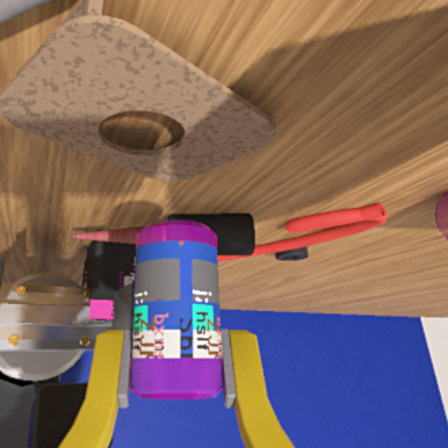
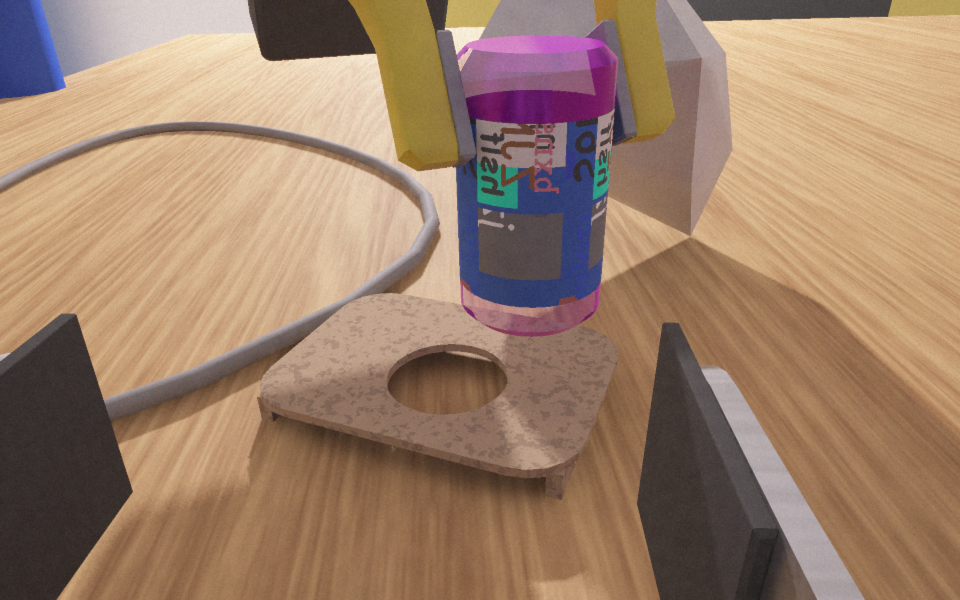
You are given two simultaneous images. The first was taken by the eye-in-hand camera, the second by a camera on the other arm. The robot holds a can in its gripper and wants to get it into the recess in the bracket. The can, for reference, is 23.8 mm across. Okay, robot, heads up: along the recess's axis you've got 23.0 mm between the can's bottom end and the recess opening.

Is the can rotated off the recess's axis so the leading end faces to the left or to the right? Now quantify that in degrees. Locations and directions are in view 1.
0 degrees
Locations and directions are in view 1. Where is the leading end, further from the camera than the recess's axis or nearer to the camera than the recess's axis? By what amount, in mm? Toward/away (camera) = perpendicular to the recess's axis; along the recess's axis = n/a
17 mm further
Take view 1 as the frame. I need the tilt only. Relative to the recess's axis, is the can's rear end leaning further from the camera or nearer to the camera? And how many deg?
0 degrees
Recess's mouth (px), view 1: [142, 135]
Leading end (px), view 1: [176, 230]
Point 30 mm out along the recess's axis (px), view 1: [137, 236]
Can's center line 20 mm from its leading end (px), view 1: [176, 299]
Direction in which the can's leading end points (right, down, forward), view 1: [0.00, -0.89, 0.45]
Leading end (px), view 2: [529, 307]
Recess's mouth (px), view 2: [447, 376]
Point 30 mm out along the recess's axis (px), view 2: [440, 243]
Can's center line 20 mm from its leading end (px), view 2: [531, 197]
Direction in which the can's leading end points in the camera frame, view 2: [0.02, 0.88, 0.47]
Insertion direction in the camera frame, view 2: [0.02, 0.88, 0.47]
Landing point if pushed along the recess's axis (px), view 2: [527, 412]
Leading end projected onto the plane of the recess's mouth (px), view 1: [176, 162]
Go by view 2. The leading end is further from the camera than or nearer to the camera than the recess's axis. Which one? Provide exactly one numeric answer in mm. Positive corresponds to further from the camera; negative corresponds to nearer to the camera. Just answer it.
-12
